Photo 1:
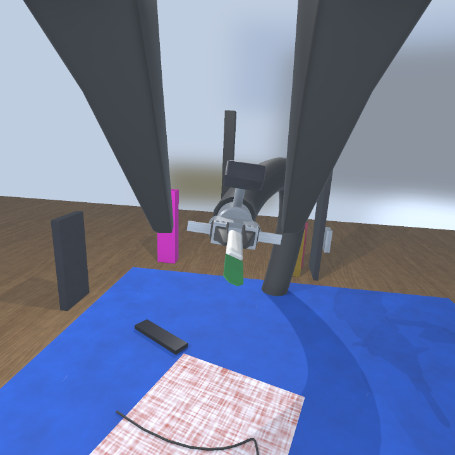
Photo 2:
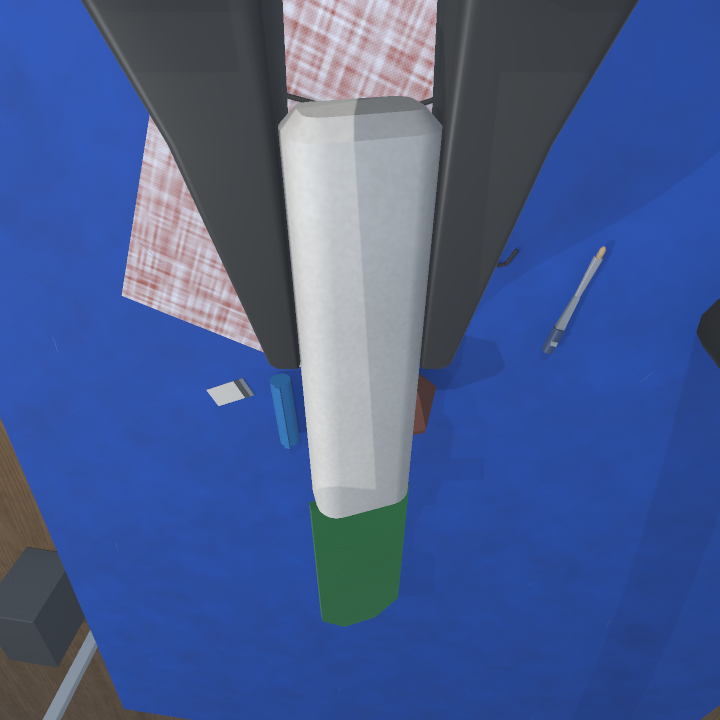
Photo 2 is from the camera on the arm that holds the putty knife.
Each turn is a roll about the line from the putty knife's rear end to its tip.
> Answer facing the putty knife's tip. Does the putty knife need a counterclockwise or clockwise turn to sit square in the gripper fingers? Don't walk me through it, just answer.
counterclockwise
